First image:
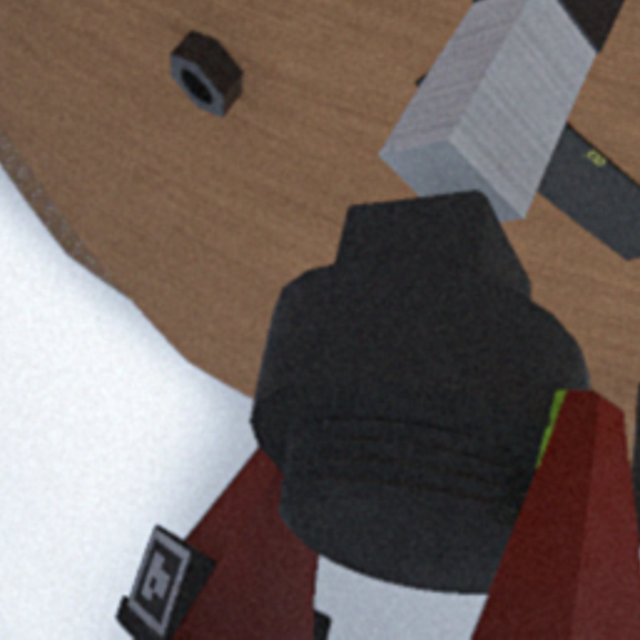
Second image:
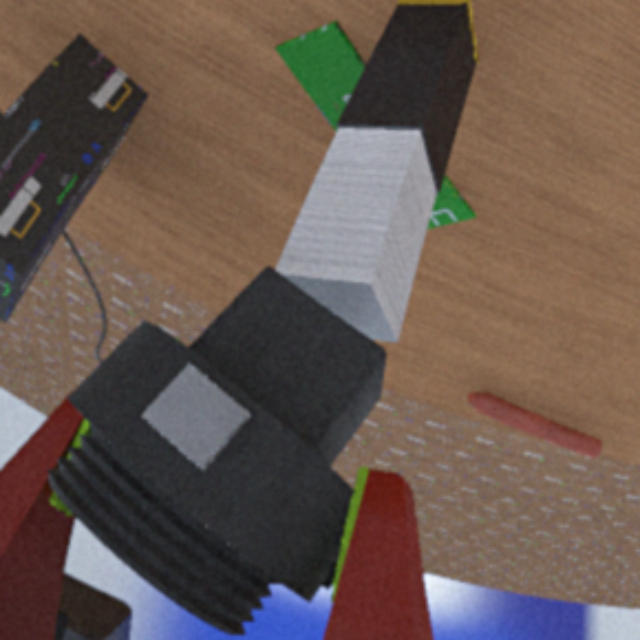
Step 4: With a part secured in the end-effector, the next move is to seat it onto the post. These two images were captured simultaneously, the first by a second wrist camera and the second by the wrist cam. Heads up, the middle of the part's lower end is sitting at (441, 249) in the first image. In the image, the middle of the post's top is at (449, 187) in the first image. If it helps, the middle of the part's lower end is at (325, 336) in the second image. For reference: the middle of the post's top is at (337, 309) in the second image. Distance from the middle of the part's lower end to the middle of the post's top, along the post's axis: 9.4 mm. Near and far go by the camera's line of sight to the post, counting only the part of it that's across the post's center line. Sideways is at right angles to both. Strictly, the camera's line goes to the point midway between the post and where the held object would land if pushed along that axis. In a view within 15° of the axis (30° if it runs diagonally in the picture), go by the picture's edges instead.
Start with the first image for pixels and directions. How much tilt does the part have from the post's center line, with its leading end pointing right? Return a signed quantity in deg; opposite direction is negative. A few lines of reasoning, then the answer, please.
Leading end at (441, 249)
50 mm back along its center line: (426, 527)
If it were straight, that would be at (334, 517)
The difference has a component of 85.5 px right
At about 7.61 px/mm, that's 85.5 / 7.61 = 11.2 mm
Its tail end leans asin(11.2 / 50) = 13° that way, so its leading end points left
So: -13

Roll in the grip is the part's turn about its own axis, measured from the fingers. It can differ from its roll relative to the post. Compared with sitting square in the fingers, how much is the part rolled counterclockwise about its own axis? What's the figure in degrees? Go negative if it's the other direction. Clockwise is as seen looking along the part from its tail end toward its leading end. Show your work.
Across its leading end, its midline runs from (375, 256) to (510, 240)
Square in the fingers, that would run from (391, 272) to (496, 222)
So it's rolled about 21° clockwise
So: -21

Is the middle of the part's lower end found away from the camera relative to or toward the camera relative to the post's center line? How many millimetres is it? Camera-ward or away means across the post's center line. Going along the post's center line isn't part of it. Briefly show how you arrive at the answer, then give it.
The first image: leading end at (441, 249), post at (449, 187)
The second image: leading end at (325, 336), post at (337, 309)
Let g be the gap along the axis, d the offset away from the first image's camera, and s the offset to the right in the first image
s ≈ 3.2 mm
In the first image it looks 10.3 mm out along the axis: 0.88 g + 0.48 d - 0.01 s = 10.3
In the second image it looks 5.5 mm out along the axis: 0.87 g - 0.43 d - 0.26 s = 5.5
Solving: g = 9.4 mm, d = 4.3 mm
So: Away, 4.3 mm

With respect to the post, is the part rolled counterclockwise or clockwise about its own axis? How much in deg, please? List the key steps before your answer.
Across its leading end, its midline runs from (375, 256) to (510, 240)
Matched to the post, that would run from (391, 273) to (495, 222)
So it's rolled about 21° clockwise
So: Clockwise, 21 degrees

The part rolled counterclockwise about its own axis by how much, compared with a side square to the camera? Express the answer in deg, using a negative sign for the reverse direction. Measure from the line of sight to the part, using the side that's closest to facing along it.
+28

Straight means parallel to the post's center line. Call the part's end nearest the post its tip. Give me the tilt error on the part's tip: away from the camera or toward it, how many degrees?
Away from the camera, 17°

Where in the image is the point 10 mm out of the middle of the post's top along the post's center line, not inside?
(427, 233)

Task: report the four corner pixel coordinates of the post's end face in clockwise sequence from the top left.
(378, 154), (448, 139), (524, 218), (451, 227)

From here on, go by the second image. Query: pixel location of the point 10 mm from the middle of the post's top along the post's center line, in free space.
(323, 352)

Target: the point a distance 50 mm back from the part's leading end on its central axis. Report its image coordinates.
(153, 544)

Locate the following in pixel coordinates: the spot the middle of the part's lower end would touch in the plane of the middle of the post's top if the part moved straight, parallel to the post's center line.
(338, 295)

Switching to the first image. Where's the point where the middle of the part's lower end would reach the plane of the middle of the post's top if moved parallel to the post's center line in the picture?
(460, 206)
